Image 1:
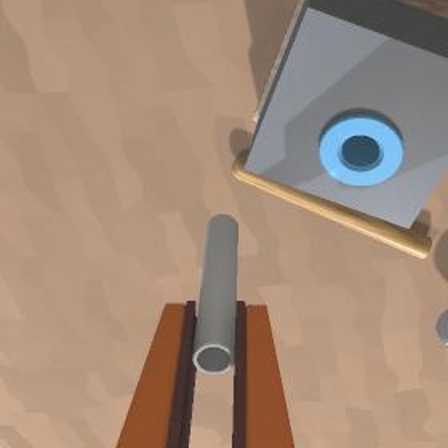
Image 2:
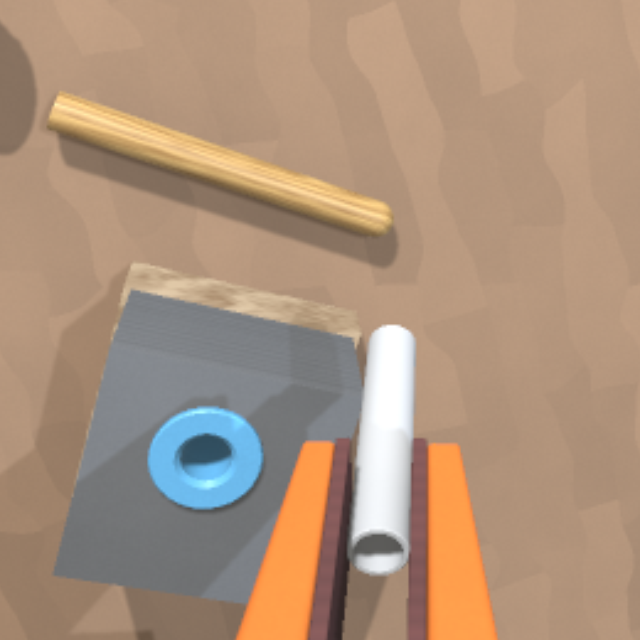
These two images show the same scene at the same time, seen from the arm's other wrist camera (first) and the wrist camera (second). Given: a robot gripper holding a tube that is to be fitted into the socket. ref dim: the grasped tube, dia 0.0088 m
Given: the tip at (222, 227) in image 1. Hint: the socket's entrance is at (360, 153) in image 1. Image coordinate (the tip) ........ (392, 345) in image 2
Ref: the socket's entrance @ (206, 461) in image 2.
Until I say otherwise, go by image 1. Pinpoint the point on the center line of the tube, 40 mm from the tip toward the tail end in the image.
(216, 326)
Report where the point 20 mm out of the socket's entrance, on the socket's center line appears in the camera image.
(359, 200)
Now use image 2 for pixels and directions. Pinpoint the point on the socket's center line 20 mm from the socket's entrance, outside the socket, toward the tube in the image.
(198, 525)
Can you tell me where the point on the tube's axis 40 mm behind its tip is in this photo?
(381, 500)
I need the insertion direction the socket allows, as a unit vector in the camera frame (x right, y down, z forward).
[-0.16, -0.27, 0.95]
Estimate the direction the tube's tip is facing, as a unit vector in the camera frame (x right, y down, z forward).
[0.01, -0.41, 0.91]
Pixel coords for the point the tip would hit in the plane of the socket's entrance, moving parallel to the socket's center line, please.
(387, 330)
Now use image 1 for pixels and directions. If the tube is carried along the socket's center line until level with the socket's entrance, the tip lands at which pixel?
(227, 212)
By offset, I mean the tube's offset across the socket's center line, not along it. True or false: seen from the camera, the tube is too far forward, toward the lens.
False
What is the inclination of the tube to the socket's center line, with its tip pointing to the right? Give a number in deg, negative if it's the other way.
-8.5
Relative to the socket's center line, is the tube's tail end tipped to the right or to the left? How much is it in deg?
right, 8.5 degrees
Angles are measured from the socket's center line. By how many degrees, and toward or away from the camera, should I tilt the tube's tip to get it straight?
9.3 degrees, toward the camera.
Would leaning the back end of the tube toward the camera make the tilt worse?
Yes
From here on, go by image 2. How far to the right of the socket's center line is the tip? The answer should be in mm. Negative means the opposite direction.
36
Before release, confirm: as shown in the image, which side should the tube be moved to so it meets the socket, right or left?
Left
